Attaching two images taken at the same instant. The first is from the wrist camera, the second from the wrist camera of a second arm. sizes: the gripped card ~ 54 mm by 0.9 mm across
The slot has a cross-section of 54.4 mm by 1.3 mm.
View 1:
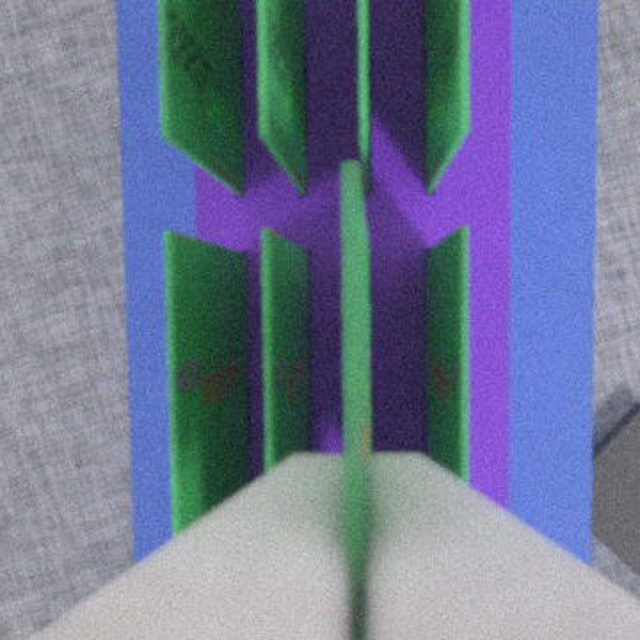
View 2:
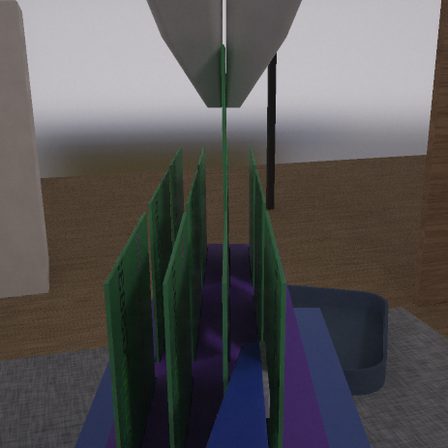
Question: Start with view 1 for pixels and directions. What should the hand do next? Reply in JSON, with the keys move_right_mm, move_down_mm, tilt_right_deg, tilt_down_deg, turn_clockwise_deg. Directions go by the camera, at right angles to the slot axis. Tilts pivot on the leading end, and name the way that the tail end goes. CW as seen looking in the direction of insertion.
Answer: {"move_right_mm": 0.0, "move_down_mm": 0.1, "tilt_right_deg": 0, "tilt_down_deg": 0, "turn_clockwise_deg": 0}
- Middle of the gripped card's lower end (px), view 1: [367, 410]
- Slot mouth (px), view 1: [367, 403]
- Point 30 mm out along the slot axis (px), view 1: [367, 432]
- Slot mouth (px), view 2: [227, 324]
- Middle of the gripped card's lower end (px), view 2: [227, 300]
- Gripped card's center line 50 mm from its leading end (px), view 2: [225, 160]
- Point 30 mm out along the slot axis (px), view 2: [226, 245]
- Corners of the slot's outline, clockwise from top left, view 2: [226, 296], [229, 296], [229, 359], [225, 359]
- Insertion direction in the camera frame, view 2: [0.01, 0.95, 0.31]
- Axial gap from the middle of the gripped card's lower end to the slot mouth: 9 mm
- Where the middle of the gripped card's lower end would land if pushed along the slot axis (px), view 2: [227, 324]
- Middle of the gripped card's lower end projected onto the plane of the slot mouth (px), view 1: [367, 402]
